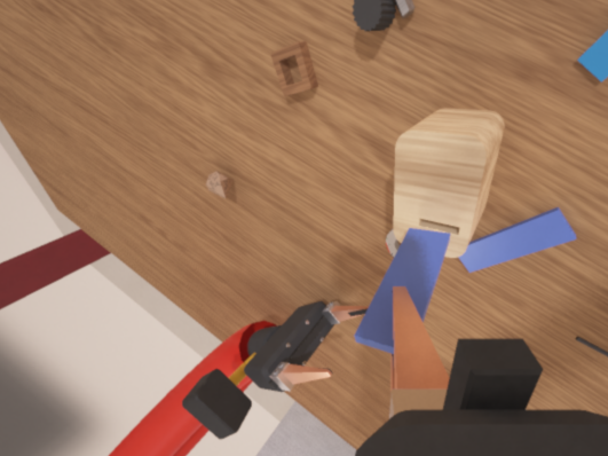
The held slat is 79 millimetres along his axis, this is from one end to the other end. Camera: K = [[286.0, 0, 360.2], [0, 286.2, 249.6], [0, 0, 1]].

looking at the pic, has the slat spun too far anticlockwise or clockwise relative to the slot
anticlockwise
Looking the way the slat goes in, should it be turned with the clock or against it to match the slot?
With it
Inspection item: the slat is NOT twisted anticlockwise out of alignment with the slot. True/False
False
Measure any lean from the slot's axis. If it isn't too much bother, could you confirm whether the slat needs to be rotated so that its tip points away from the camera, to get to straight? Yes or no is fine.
Yes
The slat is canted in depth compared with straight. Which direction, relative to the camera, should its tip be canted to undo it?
Away from the camera
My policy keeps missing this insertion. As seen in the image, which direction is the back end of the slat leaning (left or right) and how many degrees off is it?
Right, 6 degrees
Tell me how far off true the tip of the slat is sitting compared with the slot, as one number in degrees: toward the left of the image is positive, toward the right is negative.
6°
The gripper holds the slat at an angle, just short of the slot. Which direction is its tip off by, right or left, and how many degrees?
Left, 6 degrees
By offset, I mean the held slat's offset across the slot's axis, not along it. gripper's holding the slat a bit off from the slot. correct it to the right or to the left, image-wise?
to the right
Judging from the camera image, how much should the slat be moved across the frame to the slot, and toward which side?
2.4 mm toward the right
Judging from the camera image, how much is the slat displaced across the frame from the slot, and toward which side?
2.4 mm toward the left
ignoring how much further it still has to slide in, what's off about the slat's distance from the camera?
it's too far
